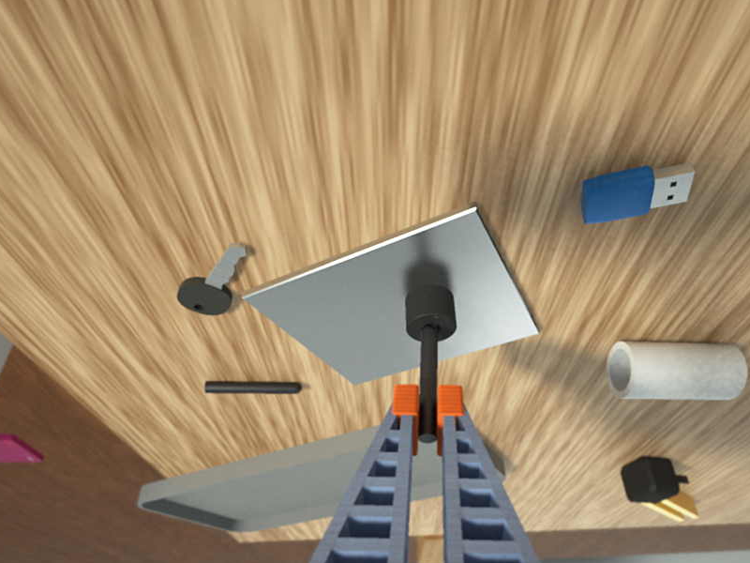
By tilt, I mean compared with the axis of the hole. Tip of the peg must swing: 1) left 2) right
1
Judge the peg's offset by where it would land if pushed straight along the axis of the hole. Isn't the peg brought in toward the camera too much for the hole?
Yes
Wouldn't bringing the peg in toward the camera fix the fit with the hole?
No
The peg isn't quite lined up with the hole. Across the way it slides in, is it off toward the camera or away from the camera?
toward
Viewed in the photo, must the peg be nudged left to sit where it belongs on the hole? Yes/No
No
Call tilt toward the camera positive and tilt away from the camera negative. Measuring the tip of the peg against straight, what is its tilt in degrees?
-6°
